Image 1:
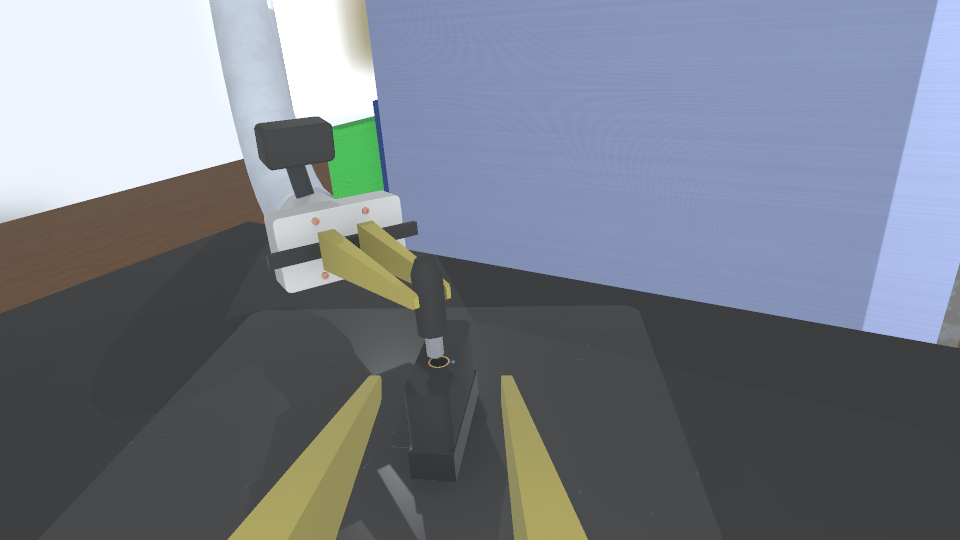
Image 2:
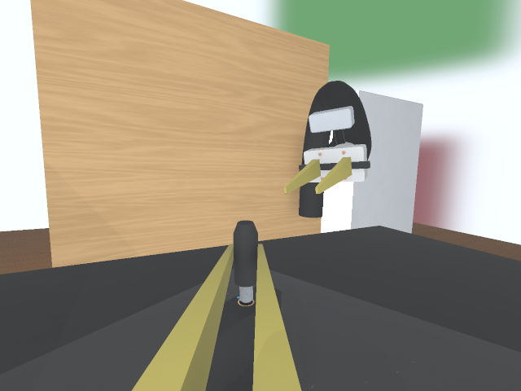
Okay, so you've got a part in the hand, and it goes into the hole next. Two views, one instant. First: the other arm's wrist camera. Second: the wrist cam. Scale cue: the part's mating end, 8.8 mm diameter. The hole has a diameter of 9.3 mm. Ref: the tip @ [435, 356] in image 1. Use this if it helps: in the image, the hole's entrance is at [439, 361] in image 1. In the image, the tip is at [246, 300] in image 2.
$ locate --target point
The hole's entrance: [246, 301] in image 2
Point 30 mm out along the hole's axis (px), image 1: [433, 309]
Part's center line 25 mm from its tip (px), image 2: [246, 264]
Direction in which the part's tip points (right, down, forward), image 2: [0.00, 0.99, 0.17]
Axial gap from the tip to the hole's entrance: 2.3 mm
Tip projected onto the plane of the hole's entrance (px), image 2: [246, 303]
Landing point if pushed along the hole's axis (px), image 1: [436, 360]
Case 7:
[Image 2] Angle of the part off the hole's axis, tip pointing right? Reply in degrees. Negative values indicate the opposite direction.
1
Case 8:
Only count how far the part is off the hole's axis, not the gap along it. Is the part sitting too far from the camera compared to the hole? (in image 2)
No
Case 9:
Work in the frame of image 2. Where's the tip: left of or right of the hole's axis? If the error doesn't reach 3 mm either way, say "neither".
neither
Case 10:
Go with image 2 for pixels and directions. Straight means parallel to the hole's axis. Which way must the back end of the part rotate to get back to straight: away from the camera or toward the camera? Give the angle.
Away from the camera, 3°
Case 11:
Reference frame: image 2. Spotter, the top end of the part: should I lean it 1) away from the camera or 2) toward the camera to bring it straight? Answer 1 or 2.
1
